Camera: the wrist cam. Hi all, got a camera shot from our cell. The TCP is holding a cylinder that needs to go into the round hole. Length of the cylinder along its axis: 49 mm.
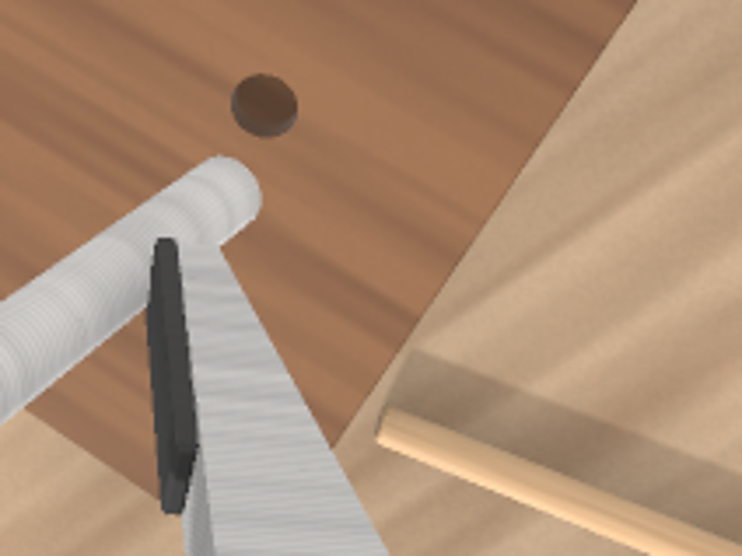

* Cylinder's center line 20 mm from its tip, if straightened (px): (197, 282)
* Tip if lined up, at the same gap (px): (230, 202)
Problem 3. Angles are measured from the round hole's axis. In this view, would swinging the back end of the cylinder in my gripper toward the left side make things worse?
Yes
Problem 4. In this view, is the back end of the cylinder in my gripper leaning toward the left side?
Yes
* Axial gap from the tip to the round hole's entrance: 29 mm
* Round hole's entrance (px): (264, 106)
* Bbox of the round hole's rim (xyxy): [230, 74, 297, 138]
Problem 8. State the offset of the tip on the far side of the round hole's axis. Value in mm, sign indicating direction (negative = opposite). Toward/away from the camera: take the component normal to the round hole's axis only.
-1
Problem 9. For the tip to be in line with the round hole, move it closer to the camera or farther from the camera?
Farther
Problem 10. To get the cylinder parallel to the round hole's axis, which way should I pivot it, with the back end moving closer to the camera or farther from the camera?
Closer
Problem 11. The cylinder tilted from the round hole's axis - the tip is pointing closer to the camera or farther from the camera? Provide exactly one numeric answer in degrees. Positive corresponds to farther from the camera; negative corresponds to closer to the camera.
-6.6
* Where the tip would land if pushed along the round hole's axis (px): (264, 94)
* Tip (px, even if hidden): (231, 188)
